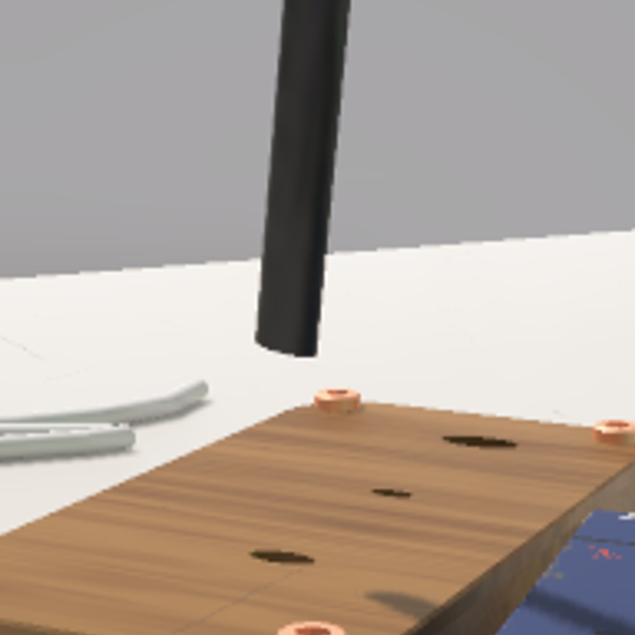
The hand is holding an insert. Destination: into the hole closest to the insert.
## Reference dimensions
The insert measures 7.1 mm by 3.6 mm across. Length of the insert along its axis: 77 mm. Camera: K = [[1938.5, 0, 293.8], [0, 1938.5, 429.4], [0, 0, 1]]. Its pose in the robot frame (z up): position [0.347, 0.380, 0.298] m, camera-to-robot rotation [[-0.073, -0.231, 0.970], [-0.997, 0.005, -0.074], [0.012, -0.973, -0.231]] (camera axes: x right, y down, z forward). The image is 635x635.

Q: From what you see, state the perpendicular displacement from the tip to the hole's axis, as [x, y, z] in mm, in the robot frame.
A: [-1.5, 0.2, 0.0]
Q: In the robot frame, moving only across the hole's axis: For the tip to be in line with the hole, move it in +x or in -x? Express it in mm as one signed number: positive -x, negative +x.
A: +1.5
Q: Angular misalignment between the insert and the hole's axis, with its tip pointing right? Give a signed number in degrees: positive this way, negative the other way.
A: -4
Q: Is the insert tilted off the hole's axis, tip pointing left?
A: yes
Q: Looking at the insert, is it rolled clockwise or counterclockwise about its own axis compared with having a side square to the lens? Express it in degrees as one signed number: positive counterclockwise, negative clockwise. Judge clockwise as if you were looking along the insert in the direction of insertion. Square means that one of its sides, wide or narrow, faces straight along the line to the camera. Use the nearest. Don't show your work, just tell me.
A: -30
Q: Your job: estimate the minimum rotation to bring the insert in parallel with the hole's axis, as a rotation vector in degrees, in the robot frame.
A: [-4, 9, 0]
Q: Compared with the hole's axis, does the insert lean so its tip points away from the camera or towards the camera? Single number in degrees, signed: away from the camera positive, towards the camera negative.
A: +9
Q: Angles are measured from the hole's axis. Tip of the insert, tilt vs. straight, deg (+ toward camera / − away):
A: -9°
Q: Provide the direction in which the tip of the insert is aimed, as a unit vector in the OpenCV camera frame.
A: [-0.09, 0.92, 0.38]
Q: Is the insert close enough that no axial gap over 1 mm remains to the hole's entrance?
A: no
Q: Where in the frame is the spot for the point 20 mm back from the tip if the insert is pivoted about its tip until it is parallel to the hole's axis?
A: (287, 150)
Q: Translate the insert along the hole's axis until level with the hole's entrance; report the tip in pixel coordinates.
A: (283, 553)
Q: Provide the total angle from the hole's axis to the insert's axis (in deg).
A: 10
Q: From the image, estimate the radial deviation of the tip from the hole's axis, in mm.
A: 1.5
